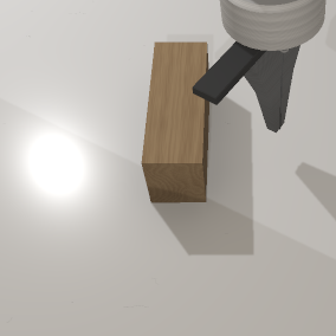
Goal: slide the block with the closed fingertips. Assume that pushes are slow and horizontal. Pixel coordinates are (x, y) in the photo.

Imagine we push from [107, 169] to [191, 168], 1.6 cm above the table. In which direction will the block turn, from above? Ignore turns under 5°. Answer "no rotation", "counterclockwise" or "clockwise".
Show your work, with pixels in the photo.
In the photo, it goes mostly right.
The center of mass is at [179, 120]. Projected to the push's height, it's at [180, 127].
The push's line passes below the center of mass.
Pushing right, below the center of mass, turns it counterclockwise.
Answer: counterclockwise
